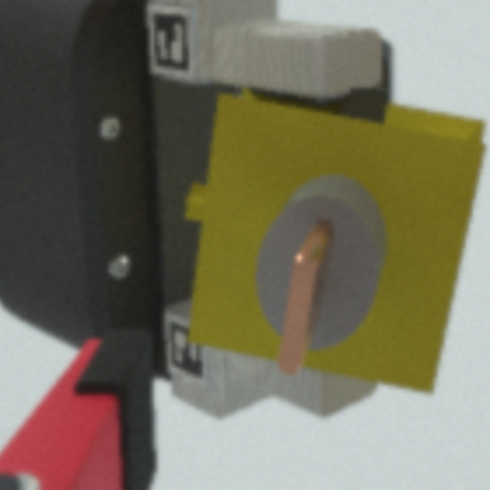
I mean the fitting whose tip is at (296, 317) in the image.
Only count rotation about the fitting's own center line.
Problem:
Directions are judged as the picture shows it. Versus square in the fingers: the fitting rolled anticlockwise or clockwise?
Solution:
Clockwise
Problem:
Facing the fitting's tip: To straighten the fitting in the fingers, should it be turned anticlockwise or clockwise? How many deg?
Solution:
Anticlockwise, 9°
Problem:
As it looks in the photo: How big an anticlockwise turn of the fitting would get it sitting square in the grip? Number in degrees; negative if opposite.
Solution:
9
